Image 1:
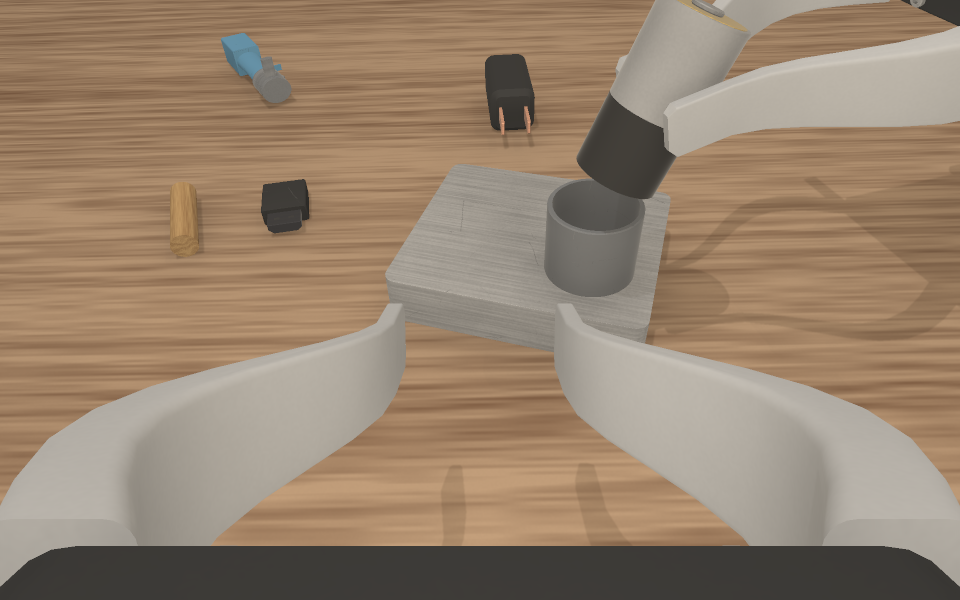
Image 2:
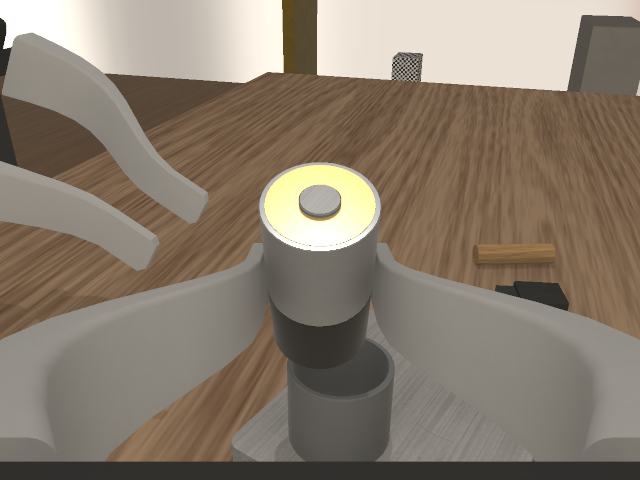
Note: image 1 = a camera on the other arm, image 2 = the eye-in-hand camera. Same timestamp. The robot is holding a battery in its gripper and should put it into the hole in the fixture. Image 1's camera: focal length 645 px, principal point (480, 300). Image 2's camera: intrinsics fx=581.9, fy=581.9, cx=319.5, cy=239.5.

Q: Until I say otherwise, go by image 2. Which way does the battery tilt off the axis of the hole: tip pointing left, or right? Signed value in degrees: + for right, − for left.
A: 0

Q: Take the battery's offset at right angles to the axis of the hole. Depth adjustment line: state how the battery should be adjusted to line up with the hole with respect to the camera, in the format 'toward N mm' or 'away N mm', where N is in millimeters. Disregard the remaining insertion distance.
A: away 2 mm

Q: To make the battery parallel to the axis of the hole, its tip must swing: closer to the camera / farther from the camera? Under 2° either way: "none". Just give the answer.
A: closer

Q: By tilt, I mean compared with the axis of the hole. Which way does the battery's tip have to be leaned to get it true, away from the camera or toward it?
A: Toward

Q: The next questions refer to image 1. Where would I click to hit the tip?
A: (614, 175)

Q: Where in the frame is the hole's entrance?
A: (596, 204)

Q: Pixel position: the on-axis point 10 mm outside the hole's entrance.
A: (599, 177)

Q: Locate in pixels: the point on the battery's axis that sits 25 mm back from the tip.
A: (657, 99)

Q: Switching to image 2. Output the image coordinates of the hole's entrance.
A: (340, 363)

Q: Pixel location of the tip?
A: (319, 327)

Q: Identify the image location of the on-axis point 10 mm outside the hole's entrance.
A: (341, 335)

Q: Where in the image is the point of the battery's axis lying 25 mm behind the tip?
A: (319, 273)

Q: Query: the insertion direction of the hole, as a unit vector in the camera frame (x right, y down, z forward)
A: [-0.01, 0.89, 0.45]

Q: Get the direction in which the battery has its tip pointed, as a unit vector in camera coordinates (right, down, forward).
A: [0.00, 0.64, 0.77]

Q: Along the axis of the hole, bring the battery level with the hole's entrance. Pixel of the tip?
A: (319, 367)

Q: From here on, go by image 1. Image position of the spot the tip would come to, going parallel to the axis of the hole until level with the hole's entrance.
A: (609, 213)

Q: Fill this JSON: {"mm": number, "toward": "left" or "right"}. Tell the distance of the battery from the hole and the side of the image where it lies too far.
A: {"mm": 5, "toward": "right"}

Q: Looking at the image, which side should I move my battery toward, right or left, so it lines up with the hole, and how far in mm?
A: Left, 5 mm

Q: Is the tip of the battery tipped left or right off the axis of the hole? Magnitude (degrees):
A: 21° left

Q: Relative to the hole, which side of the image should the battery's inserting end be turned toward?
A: Right
